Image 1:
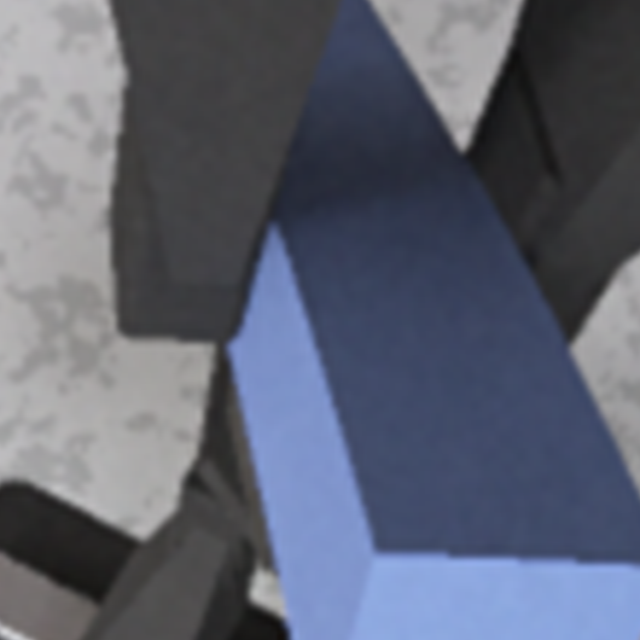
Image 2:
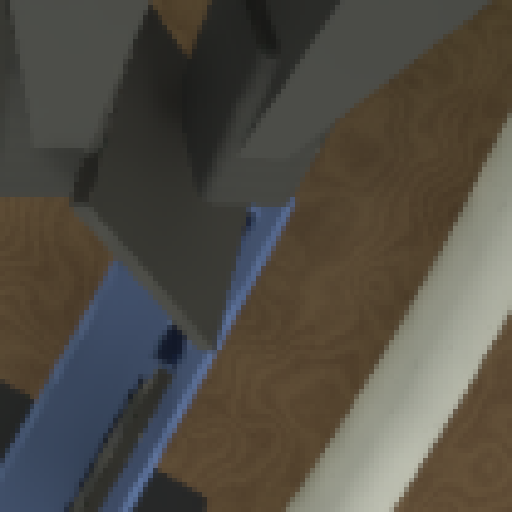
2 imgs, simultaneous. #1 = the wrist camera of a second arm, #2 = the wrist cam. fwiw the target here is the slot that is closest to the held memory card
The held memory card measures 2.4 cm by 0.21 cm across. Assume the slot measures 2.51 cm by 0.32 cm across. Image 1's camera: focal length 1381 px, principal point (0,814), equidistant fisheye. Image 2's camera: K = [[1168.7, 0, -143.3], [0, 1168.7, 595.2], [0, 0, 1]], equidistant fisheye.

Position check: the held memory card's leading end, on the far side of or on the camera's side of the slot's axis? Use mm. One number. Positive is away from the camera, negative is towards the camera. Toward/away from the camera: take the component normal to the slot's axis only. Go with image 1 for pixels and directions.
-2.7

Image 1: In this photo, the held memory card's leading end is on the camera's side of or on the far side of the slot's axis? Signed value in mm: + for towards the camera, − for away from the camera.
2.7

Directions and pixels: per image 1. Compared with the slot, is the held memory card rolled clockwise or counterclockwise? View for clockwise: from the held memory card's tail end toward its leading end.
counterclockwise

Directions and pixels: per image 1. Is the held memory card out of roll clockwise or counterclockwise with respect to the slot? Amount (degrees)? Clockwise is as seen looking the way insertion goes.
16 degrees counterclockwise

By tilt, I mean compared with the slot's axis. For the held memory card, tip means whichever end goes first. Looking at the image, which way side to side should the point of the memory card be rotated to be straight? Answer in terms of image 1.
Right

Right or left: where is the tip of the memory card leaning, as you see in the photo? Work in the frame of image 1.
left

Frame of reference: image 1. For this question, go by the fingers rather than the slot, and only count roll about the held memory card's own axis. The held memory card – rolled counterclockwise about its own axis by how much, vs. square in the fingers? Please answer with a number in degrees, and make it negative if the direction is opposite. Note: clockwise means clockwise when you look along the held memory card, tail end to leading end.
-24

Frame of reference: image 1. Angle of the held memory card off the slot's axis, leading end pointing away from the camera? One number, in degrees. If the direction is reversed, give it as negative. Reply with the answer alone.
-9

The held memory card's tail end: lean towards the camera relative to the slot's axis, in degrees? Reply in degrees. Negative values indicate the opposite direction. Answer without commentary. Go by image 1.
-9
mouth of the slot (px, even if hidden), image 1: (236,173)
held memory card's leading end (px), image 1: (215,387)
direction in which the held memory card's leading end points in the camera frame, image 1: [-0.56, -0.46, -0.69]
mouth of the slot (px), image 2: (206,283)
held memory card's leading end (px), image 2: (230,256)
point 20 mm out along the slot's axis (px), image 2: (233,250)
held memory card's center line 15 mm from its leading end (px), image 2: (180,187)
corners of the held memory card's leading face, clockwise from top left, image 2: (242,167), (259,167), (216,352), (198,350)
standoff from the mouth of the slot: 26.6 mm
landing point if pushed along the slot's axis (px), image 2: (195,299)
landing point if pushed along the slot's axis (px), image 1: (243,186)

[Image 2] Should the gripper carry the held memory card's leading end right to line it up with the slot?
yes

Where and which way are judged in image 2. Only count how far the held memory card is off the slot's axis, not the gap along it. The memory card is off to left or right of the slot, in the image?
Left
